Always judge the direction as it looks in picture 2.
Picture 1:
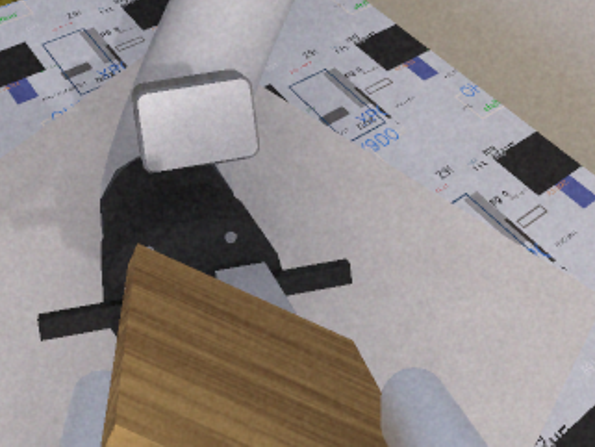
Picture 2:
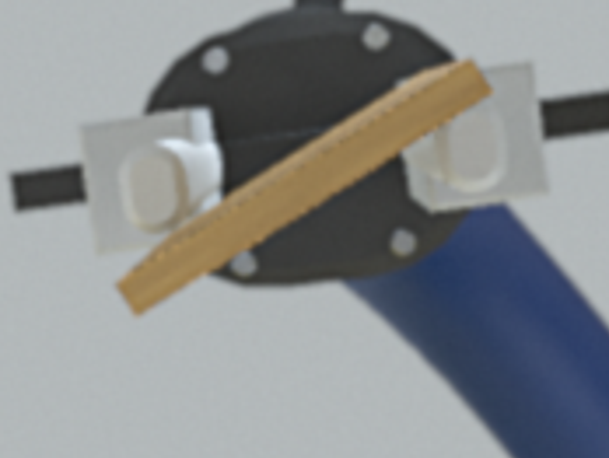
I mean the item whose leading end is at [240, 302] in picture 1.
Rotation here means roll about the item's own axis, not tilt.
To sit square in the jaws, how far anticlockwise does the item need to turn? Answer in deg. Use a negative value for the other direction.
-25
